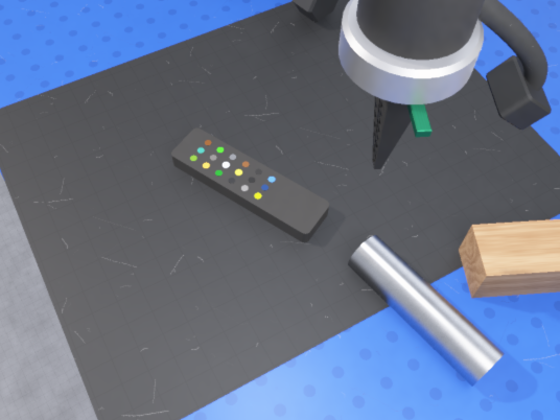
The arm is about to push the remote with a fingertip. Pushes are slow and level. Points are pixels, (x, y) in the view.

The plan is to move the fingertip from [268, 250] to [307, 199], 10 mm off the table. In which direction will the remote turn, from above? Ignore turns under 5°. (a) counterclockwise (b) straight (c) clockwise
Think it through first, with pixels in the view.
In the view, it goes mostly up.
The center of mass is at [248, 183].
The push's line passes right of the center of mass.
Pushing up, right of the center of mass, turns it counterclockwise.
Answer: a
